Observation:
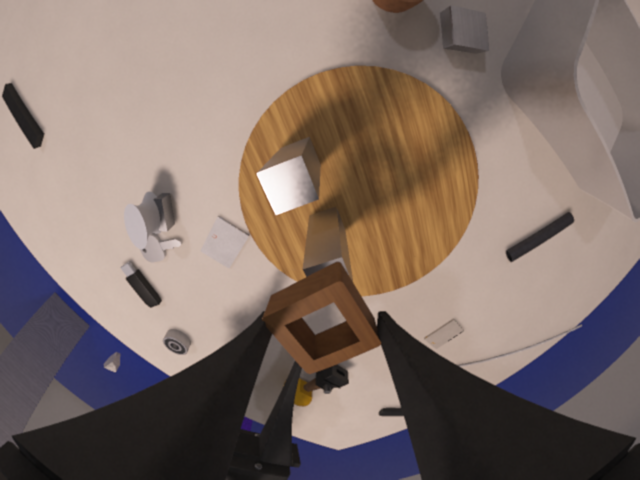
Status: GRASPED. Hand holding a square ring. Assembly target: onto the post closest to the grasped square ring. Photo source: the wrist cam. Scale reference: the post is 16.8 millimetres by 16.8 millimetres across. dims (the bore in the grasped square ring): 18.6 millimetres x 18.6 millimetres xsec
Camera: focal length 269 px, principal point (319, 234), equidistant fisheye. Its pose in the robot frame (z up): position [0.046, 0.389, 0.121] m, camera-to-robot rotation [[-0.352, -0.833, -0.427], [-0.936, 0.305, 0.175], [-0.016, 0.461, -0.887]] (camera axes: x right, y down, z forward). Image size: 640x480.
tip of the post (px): (328, 279)
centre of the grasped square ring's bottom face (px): (323, 308)
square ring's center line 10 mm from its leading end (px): (323, 324)
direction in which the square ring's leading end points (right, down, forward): [0.03, -0.31, 0.95]
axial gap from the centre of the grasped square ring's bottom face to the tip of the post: 13.6 mm
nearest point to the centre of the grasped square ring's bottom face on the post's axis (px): (329, 301)
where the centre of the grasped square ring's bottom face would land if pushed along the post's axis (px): (323, 286)
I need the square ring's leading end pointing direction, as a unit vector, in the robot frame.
[-0.16, 0.05, -0.99]
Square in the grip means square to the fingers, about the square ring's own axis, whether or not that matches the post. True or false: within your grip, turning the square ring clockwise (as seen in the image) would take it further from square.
False
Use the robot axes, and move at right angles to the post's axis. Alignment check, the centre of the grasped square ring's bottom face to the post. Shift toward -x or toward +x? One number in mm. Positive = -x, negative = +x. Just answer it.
-3.1
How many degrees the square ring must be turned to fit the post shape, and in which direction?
10° clockwise
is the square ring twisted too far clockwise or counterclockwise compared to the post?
counterclockwise
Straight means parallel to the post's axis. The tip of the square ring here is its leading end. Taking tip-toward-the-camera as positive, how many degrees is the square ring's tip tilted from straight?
-10 degrees
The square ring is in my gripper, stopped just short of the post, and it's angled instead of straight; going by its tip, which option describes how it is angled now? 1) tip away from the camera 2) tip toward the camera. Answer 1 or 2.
1
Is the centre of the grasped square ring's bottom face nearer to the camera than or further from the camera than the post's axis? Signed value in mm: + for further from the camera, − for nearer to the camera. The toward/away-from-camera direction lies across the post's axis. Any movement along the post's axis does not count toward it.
+4.0
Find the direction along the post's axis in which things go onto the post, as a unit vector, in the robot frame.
[0.00, 0.00, -1.00]
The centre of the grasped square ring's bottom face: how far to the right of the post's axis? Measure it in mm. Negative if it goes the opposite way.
-2.2
